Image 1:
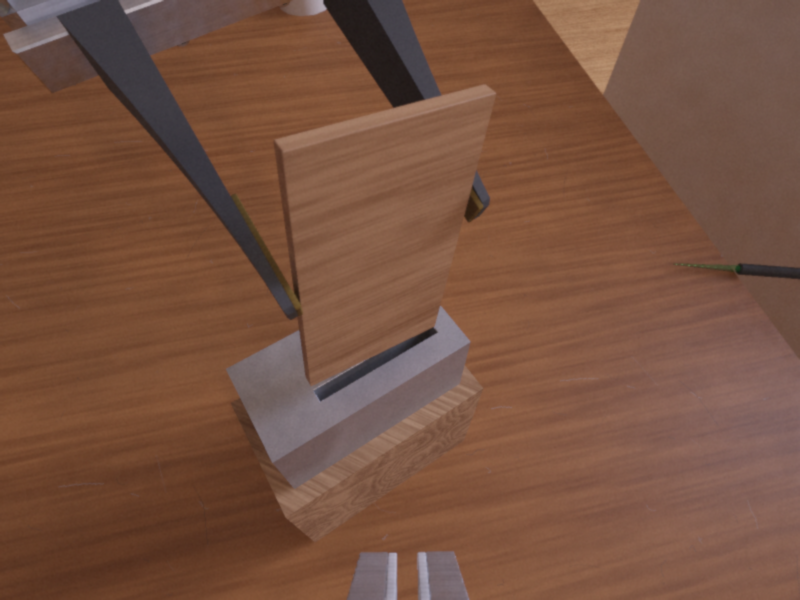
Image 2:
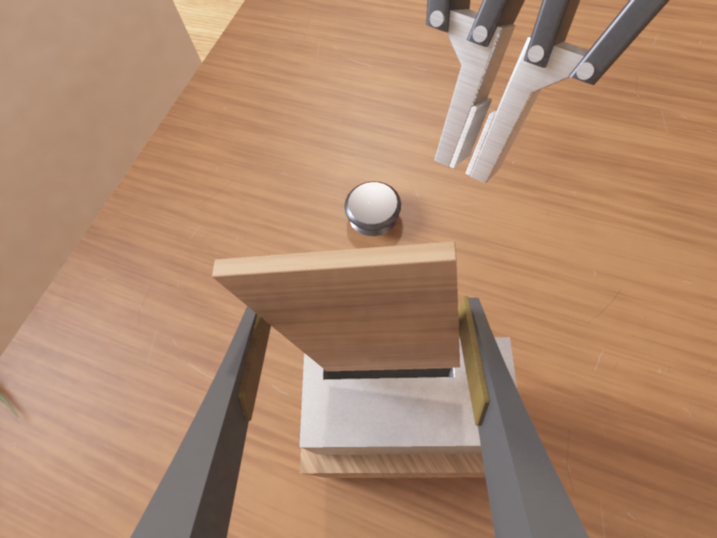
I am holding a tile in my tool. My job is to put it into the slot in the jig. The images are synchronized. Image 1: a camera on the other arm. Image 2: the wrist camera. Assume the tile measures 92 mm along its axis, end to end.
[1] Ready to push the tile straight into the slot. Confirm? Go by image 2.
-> Not yet. Tilt the tile's upper end 7 degrees right, pivoting on its tip. Move the tile 1.7 mm left. Then push it straight in.
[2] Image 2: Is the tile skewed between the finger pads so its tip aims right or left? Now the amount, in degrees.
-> right, 11 degrees
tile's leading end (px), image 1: [373, 350]
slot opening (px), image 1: [377, 360]
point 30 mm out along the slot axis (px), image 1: [374, 319]
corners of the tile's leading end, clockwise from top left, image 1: [305, 377], [428, 318], [434, 326], [310, 386]
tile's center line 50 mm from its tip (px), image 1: [382, 255]
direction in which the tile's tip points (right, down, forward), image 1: [-0.09, 0.60, 0.79]
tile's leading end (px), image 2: [391, 364]
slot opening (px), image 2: [387, 371]
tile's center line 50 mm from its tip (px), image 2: [366, 323]
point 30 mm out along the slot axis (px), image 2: [385, 351]
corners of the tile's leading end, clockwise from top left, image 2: [326, 360], [459, 356], [460, 367], [326, 371]
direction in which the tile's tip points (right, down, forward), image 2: [0.20, 0.41, 0.89]
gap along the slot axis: 10.4 mm
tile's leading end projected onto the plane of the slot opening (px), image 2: [392, 370]
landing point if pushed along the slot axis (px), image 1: [374, 363]
